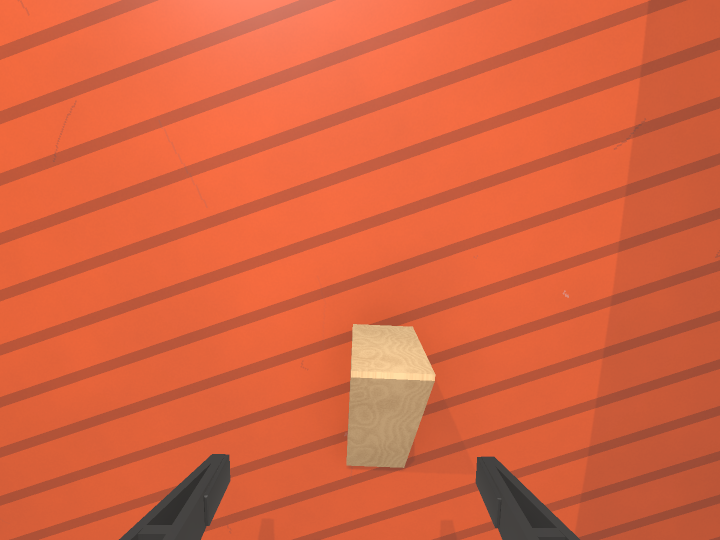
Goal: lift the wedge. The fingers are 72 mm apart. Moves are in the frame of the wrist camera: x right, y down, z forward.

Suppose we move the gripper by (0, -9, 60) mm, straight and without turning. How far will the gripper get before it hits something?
About 56 mm

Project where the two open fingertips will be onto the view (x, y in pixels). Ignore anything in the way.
(272, 380) and (436, 382)

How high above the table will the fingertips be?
-5 mm

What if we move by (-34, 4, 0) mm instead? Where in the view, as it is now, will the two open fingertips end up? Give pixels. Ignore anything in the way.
(112, 479) and (359, 481)

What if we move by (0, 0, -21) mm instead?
(201, 511) and (501, 513)
